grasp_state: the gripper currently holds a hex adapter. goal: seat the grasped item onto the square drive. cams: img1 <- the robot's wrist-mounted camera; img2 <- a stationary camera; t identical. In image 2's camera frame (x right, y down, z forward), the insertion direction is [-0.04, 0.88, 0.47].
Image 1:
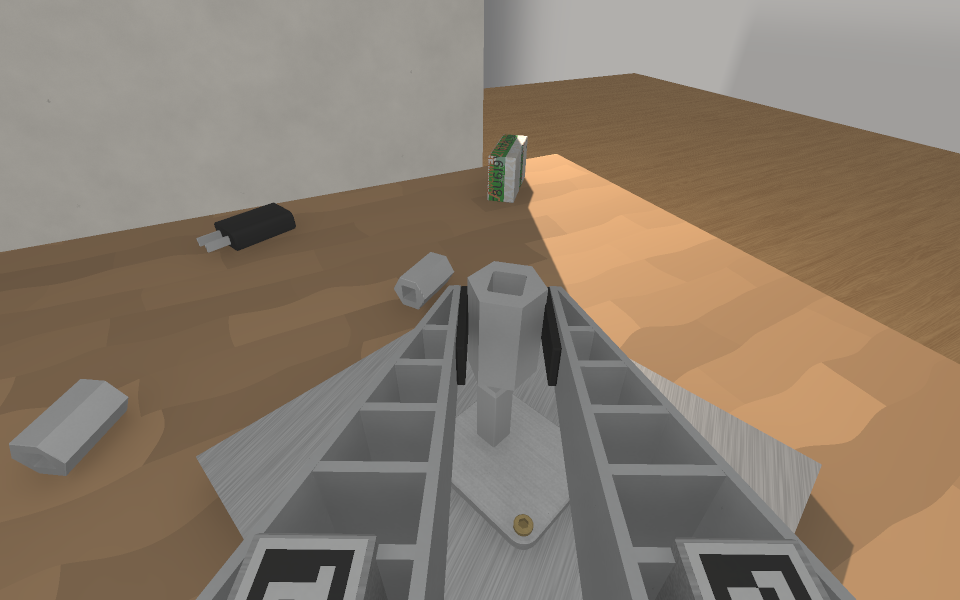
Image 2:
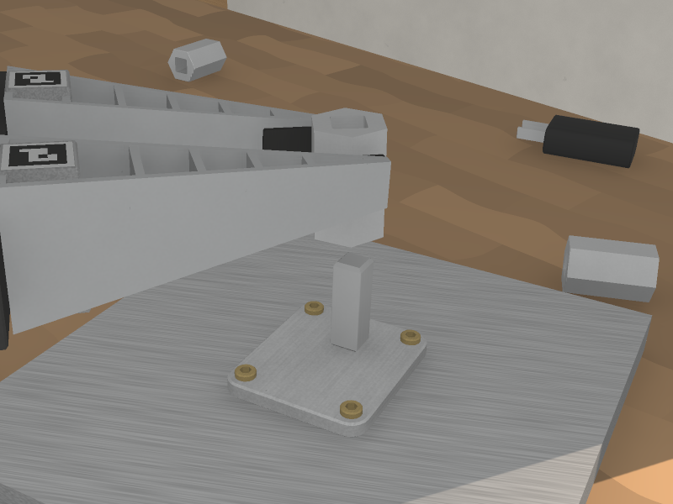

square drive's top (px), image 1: (495, 381)
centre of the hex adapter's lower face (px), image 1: (501, 365)
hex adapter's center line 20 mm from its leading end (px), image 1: (504, 319)
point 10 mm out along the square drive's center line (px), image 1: (496, 361)
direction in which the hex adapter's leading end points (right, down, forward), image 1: [-0.02, 0.77, 0.63]
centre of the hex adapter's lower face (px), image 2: (347, 229)
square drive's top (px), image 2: (353, 260)
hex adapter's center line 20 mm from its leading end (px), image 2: (348, 167)
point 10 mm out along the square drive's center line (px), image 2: (355, 230)
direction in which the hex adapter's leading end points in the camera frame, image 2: [-0.01, 0.87, 0.48]
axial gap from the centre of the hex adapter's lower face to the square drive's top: 0.0114 m
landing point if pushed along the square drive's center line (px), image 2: (345, 263)
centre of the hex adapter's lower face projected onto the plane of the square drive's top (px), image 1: (500, 388)
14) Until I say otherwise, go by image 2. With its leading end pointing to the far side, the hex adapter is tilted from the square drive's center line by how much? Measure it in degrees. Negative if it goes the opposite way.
+1
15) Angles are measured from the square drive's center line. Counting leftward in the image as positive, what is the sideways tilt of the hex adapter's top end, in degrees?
2°
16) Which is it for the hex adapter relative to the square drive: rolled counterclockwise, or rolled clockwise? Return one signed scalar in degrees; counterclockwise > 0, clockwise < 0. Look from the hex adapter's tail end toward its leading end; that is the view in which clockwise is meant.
+32
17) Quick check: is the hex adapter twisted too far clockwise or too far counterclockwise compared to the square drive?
counterclockwise
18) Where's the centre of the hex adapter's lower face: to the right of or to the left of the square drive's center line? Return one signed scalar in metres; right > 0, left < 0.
-0.0024
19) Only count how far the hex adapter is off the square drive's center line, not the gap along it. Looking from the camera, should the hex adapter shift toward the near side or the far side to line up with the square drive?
Far side
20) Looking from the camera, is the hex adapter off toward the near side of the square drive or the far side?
Near side
